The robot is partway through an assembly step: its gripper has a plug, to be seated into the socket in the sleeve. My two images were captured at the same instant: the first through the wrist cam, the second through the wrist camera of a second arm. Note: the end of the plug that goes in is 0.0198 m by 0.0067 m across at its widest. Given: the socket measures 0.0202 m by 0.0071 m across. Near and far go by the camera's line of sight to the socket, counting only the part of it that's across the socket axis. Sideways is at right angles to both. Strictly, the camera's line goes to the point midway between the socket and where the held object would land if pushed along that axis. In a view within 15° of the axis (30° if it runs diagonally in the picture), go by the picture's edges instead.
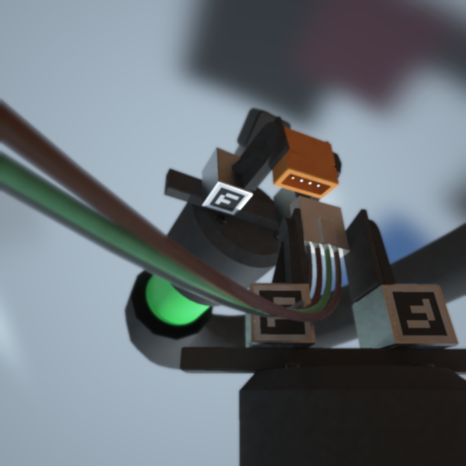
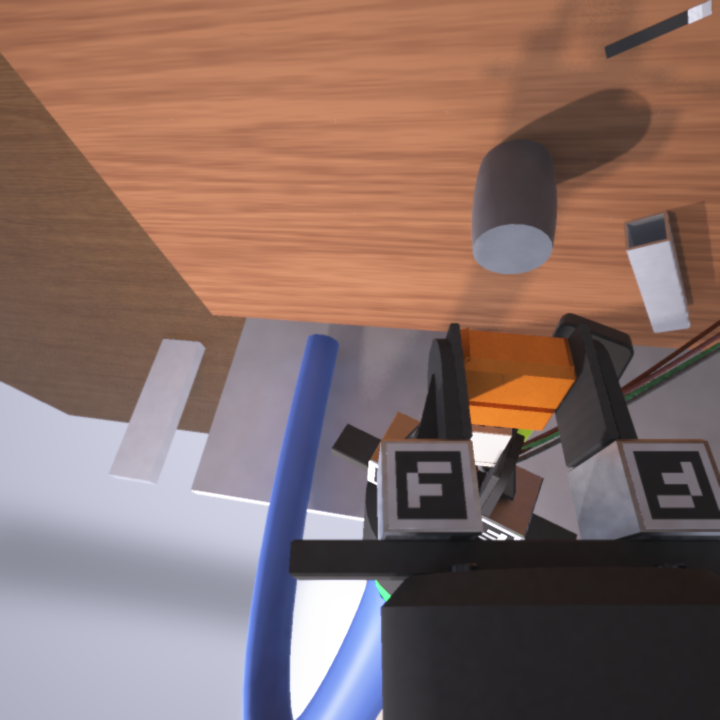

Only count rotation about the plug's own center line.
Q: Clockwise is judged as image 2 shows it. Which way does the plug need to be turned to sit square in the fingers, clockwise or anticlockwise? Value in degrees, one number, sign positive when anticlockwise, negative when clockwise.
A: -22
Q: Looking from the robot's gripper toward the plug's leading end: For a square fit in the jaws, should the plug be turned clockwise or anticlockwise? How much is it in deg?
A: anticlockwise, 22 degrees
